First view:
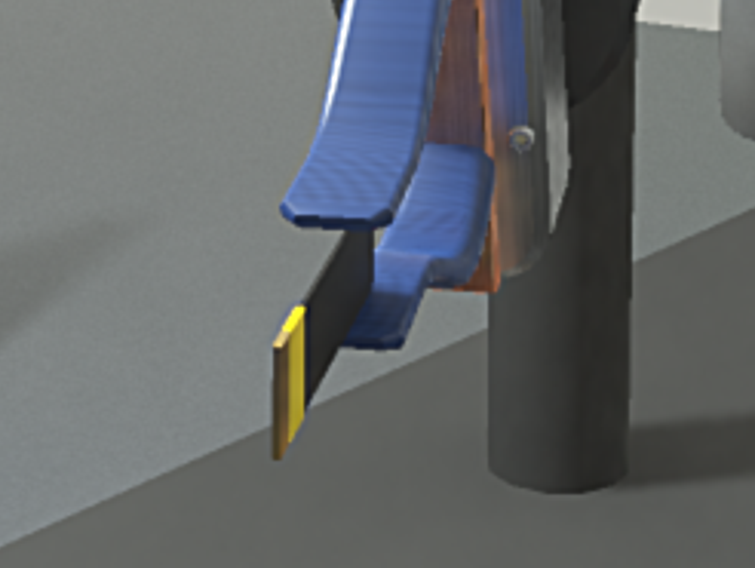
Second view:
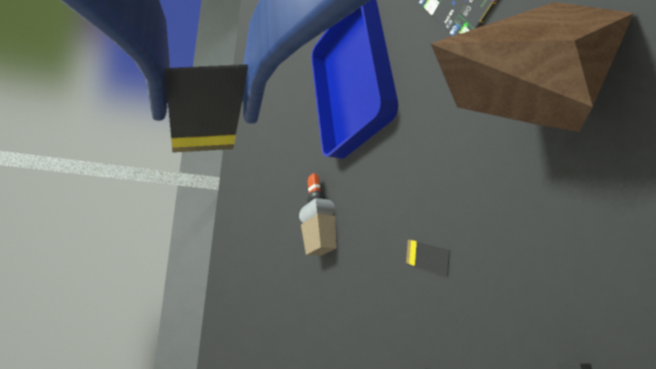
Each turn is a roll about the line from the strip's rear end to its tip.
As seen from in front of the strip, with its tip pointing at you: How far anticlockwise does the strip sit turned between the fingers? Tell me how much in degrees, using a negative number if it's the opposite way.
-6

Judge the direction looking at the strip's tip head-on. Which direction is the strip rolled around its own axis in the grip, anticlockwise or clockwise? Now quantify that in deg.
clockwise, 6°

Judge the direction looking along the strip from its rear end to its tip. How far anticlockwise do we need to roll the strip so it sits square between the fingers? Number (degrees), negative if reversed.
-6

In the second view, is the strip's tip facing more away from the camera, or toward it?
away

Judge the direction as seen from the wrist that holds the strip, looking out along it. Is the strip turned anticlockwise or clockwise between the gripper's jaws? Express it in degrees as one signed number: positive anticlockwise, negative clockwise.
6
